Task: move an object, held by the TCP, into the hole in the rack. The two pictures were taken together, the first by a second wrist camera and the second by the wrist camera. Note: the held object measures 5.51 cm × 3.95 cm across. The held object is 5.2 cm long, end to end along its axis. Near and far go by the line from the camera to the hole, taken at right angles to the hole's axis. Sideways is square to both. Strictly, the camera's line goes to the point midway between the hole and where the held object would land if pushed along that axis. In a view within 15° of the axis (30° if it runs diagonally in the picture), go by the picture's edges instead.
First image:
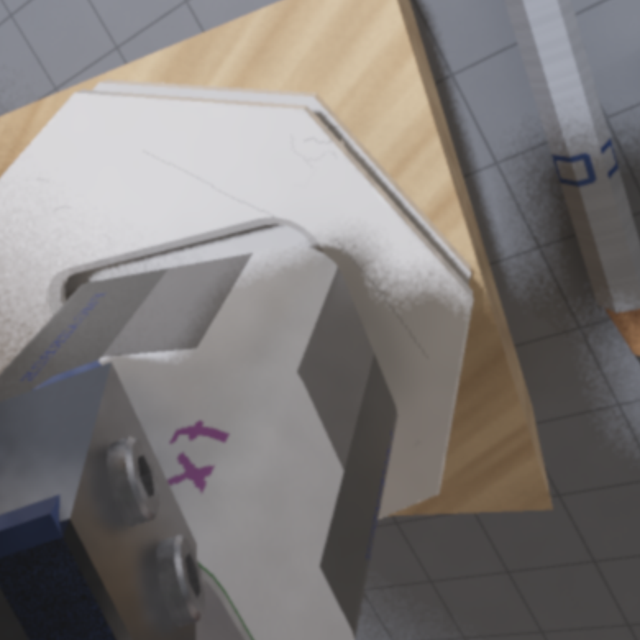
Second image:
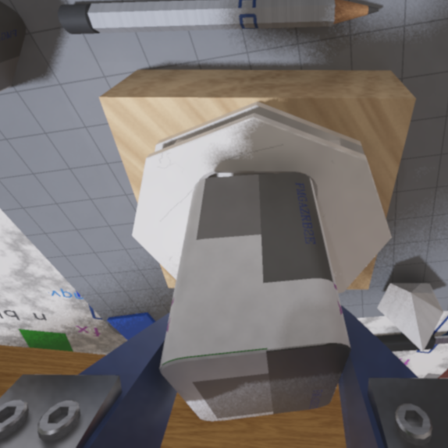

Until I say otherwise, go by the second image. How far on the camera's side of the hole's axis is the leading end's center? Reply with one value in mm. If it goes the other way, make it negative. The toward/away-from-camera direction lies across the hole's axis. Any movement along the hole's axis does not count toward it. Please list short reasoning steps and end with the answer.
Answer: The second image: leading end at (257, 227), hole at (260, 231)
The first image: leading end at (224, 354), hole at (199, 346)
Let g be the gap along the axis, d the offset away from the second image's camera, and s the offset to the right in the second image
s ≈ -1.2 mm
In the second image it looks -1.3 mm out along the axis: 0.72 g + 0.69 d = -1.3
In the first image it looks 4.7 mm across the axis (right is positive): -0.76 d + 0.65 s = 4.7
Solving: g = 5.1 mm, d = -7.2 mm
Final answer: 7.2

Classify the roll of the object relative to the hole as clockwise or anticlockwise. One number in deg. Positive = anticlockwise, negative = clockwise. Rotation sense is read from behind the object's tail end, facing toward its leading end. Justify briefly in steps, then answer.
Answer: Across its leading end, its midline runs from (205, 231) to (308, 223)
Matched to the hole, that would run from (205, 231) to (308, 223)
So it's rolled about 0°
Final answer: 0

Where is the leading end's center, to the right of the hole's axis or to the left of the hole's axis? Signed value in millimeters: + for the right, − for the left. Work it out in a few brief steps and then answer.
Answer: Leading end at (257, 227), hole at (260, 231)
Gap along the axis ≈ 5.1 mm
Pushed straight in, it lands at (258, 218)
Its miss has a component of 3.1 px to the left
Scale that way ≈ 2.51 px/mm
Offset = 3.1 / 2.51 = 1.2 mm
Final answer: -1.2

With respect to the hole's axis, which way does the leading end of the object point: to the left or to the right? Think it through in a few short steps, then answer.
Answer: Leading end at (257, 227)
50 mm back along its center line: (262, 382)
If it were straight, that would be at (239, 375)
The difference has a component of 24.7 px to the right
At about 3.99 px/mm, that's 24.7 / 3.99 = 6.2 mm
Its tail end leans asin(6.2 / 50) = 7° that way, so its leading end points to the left
Final answer: left

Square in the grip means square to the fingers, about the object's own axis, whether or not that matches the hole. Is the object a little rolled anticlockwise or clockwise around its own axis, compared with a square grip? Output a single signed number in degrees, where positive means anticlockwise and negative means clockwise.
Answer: 0

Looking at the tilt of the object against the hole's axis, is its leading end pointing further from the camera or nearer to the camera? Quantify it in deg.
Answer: nearer, 6°
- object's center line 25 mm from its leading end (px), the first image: (166, 463)
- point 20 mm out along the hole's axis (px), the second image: (255, 273)
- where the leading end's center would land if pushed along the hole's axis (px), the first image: (232, 339)

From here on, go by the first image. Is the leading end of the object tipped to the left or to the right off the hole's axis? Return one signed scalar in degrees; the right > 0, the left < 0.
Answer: 0

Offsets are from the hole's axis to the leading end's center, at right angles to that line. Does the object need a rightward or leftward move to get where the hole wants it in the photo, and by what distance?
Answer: Leftward, 4.8 mm

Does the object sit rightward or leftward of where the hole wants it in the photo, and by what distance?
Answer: Rightward, 4.8 mm
